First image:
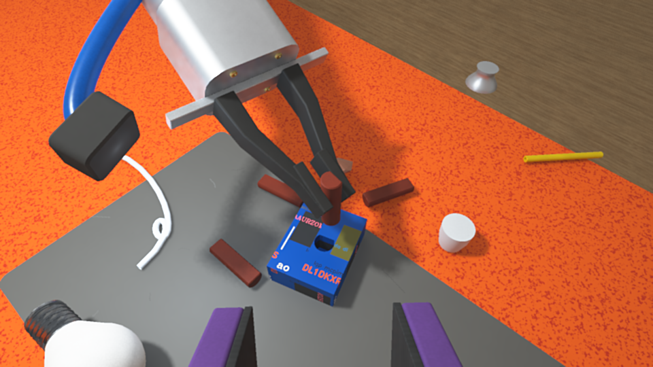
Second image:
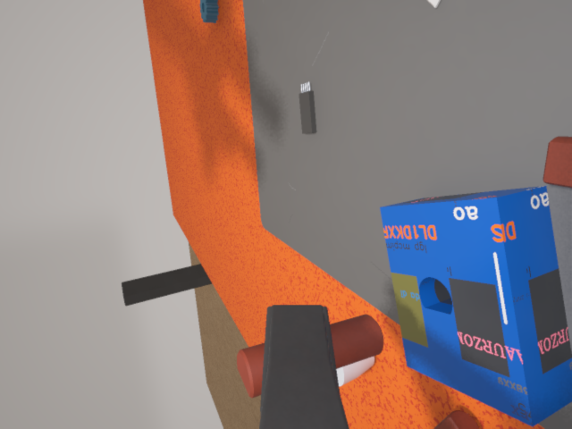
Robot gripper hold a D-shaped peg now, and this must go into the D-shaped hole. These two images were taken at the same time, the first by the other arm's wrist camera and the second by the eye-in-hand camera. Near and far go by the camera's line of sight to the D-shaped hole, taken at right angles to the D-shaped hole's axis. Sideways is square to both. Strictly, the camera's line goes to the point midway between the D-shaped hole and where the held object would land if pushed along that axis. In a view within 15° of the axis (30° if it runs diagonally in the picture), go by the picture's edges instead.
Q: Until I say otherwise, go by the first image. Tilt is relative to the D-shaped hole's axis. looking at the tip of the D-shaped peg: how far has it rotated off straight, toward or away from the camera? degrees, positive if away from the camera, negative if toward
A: +3°
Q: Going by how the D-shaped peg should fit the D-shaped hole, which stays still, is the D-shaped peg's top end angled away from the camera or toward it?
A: The top end is angled 3 degrees toward the camera.
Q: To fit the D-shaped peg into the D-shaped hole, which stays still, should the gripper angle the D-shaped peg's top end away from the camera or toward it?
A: Angle the top end 3 degrees away from the camera.
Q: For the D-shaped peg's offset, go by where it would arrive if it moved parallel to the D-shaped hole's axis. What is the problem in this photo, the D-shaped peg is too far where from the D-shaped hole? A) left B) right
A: B
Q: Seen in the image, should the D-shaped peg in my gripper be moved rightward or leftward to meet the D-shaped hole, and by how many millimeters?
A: Leftward, 4 mm
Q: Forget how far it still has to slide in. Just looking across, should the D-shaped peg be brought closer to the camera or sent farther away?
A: closer
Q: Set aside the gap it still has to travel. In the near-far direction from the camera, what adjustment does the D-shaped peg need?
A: Move it nearer the camera.
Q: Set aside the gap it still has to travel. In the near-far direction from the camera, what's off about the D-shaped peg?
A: It's too far from the camera.
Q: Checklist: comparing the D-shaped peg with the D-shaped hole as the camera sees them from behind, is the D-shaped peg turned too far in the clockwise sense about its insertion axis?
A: Yes
